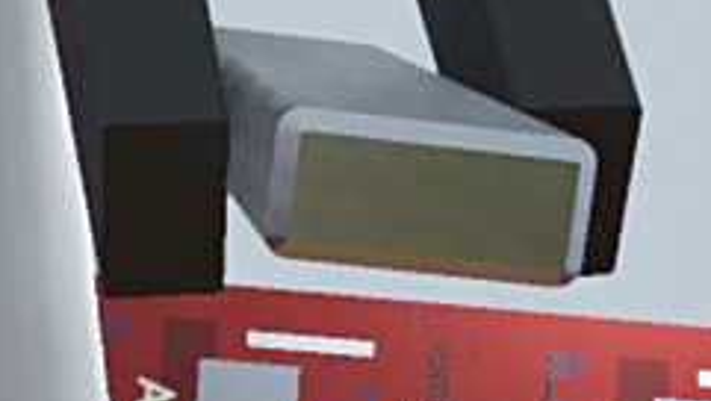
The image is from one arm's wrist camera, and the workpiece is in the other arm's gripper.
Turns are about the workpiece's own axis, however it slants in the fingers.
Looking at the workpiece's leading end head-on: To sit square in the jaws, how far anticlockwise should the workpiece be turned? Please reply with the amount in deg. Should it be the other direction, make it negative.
9
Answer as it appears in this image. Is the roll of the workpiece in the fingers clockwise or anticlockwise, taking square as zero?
clockwise
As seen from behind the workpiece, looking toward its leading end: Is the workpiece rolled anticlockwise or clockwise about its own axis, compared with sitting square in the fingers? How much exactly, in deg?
anticlockwise, 9°
